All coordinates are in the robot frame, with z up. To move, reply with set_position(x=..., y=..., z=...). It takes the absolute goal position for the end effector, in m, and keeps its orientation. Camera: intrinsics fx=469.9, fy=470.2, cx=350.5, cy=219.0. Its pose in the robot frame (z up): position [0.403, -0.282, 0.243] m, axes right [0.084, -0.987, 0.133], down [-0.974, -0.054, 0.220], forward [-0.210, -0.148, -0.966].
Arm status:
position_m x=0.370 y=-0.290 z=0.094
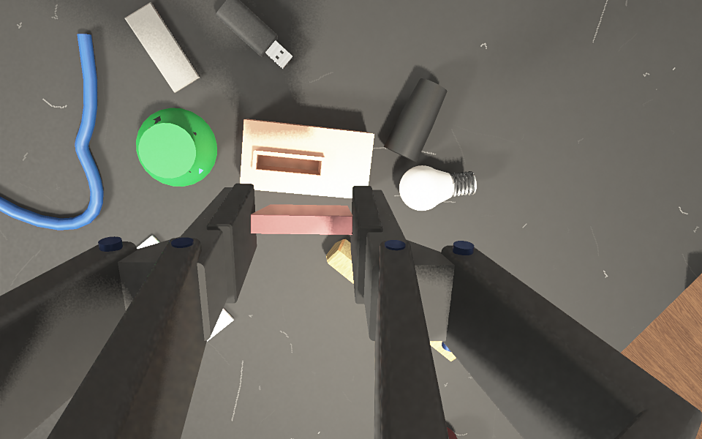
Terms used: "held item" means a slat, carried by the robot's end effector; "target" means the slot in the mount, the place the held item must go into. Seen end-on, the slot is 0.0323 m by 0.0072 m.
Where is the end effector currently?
x=0.370 y=-0.290 z=0.094
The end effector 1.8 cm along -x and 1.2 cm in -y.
set_position(x=0.352, y=-0.302, z=0.094)
